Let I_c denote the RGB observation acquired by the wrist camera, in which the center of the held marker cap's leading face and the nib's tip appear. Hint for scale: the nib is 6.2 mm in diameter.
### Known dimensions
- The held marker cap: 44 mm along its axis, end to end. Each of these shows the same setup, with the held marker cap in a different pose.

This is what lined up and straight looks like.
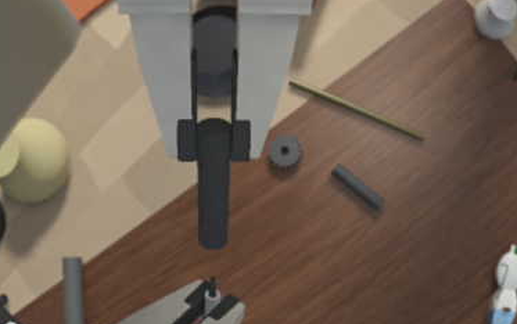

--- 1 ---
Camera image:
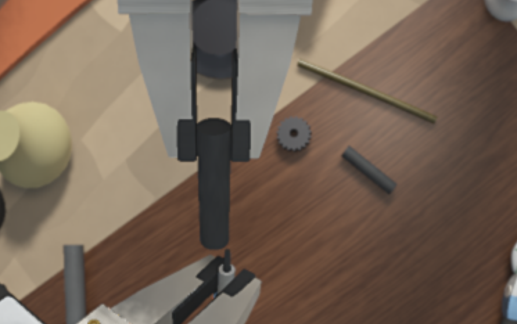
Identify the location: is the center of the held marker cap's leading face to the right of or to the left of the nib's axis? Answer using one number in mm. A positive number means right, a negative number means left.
-4.4

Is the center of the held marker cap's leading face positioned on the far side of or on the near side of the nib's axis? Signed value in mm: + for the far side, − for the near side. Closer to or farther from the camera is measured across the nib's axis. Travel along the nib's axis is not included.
2.1
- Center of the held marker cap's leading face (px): (214, 240)
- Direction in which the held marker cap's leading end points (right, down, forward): [0.01, 0.83, 0.55]

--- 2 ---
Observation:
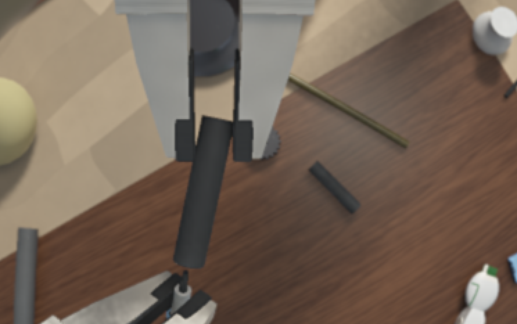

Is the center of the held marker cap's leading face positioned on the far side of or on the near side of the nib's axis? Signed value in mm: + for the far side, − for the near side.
-5.4
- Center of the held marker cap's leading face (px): (188, 263)
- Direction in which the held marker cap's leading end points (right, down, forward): [-0.20, 0.98, 0.07]

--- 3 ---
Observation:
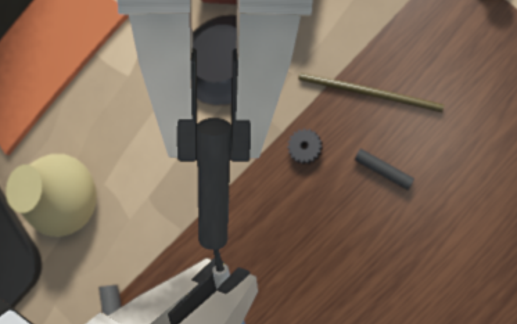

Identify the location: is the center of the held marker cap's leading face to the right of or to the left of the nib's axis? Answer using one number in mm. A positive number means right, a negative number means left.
-0.2

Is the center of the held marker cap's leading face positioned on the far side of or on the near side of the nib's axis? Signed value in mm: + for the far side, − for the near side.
-1.3
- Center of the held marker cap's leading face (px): (213, 240)
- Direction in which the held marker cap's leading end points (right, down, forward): [0.00, 0.83, 0.55]

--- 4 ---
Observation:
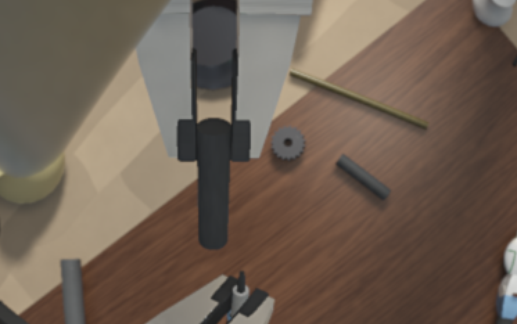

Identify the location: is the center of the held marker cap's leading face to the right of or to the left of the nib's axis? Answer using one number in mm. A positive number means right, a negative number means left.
-10.2

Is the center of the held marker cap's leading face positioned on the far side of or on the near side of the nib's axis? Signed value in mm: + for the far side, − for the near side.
4.8
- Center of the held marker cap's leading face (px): (213, 240)
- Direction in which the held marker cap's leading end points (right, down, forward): [0.00, 0.83, 0.55]

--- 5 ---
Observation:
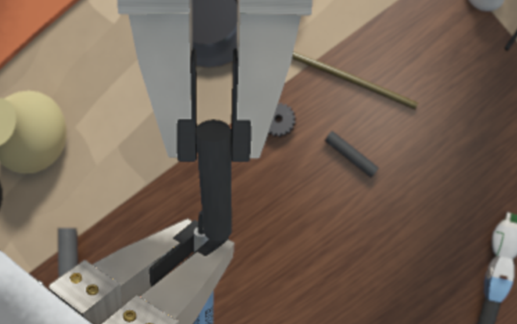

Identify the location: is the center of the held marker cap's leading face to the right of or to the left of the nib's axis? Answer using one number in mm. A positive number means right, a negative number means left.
5.8

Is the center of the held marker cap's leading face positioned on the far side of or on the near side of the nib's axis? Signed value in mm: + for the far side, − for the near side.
-10.8
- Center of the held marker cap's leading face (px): (217, 230)
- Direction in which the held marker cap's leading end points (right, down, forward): [0.04, 0.75, 0.66]

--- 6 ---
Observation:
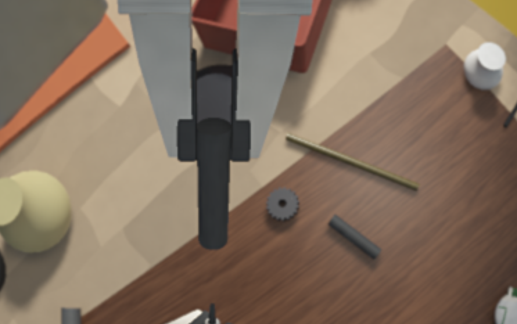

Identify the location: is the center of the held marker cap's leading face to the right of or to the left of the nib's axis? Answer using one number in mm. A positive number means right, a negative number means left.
0.0

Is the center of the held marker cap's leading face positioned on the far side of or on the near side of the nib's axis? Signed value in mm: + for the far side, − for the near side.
0.0
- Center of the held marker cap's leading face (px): (213, 240)
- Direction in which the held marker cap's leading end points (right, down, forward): [0.00, 0.83, 0.55]

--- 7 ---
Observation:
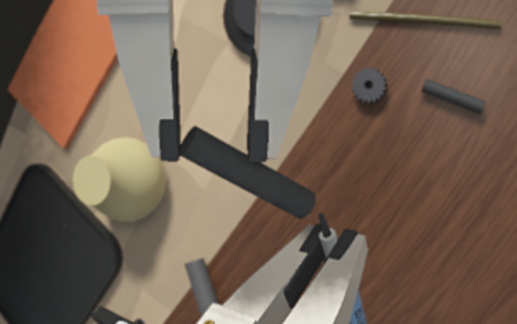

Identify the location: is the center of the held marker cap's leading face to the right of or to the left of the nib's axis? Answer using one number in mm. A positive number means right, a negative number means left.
-3.4

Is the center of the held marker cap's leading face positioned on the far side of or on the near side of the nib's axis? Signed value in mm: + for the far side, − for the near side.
0.3
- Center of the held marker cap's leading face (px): (306, 205)
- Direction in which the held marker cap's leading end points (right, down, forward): [0.83, 0.46, 0.31]
